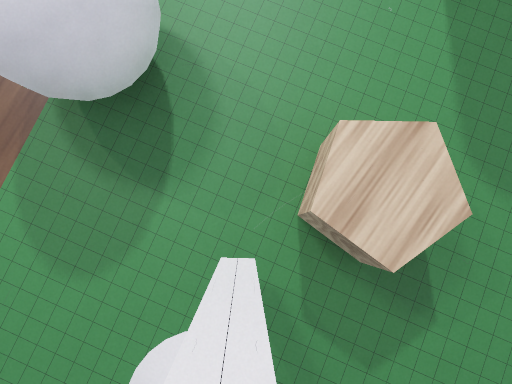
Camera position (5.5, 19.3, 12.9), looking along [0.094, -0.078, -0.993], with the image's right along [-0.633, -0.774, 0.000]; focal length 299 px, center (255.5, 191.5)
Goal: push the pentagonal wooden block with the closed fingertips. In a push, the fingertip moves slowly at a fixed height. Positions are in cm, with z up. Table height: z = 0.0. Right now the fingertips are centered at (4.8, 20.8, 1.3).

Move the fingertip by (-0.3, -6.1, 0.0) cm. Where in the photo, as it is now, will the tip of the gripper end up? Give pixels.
(361, 174)

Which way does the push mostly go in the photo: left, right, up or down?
right

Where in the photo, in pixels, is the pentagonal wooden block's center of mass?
(372, 192)

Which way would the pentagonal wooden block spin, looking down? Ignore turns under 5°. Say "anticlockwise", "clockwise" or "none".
clockwise

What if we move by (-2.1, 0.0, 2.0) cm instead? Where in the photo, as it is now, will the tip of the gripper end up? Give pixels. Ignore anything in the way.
(277, 331)

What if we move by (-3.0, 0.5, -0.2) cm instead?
(277, 340)

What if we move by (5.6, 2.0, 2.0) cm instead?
(78, 180)

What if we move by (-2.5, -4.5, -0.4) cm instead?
(366, 244)

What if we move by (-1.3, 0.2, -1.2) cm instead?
(256, 293)
